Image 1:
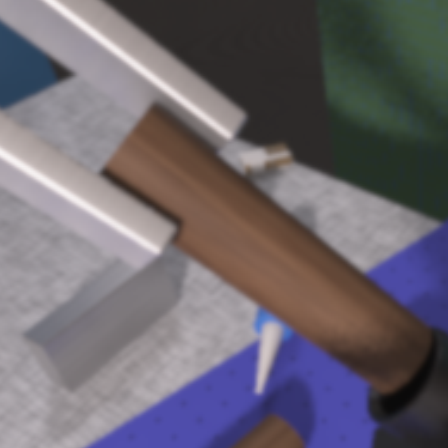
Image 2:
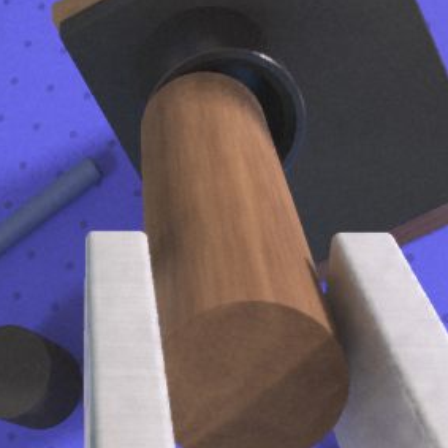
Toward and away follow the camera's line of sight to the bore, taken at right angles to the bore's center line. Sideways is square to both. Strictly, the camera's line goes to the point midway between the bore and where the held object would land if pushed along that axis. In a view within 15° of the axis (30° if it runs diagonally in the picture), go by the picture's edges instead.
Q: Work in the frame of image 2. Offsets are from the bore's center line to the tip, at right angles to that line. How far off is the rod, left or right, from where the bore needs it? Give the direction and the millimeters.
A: 4.3 mm left
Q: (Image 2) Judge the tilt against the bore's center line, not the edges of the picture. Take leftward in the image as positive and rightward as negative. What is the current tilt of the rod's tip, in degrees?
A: -2°
